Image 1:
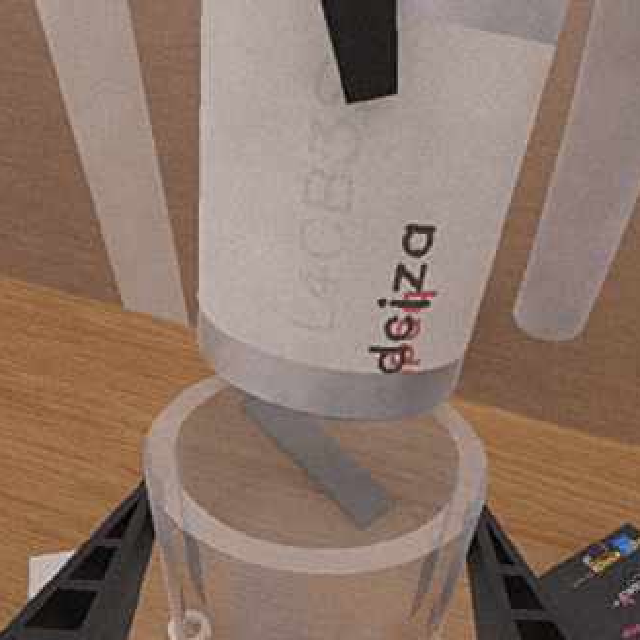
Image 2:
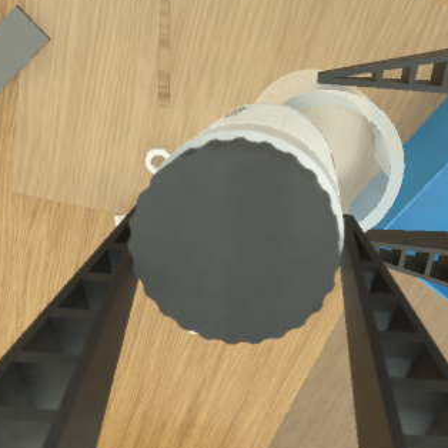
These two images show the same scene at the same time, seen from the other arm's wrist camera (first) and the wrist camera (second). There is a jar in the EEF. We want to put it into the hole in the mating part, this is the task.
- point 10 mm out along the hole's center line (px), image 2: (324, 182)
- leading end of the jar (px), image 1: (328, 362)
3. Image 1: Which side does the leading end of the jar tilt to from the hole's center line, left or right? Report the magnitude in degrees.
4° left
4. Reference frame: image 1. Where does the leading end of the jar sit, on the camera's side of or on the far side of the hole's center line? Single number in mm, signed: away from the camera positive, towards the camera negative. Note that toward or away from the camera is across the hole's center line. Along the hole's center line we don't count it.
24.6
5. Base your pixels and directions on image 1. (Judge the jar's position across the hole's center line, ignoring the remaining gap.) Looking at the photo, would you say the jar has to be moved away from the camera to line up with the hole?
No
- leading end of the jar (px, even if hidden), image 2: (265, 173)
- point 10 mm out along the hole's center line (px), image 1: (321, 405)
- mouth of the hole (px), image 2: (321, 175)
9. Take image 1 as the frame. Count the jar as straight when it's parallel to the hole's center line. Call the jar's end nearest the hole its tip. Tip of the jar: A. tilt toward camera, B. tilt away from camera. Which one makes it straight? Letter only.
B
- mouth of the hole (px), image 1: (318, 447)
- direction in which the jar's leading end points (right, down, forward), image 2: [0.13, -0.41, 0.90]
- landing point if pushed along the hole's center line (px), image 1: (327, 383)
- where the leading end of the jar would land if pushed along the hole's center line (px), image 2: (265, 169)
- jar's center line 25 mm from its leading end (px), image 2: (258, 189)
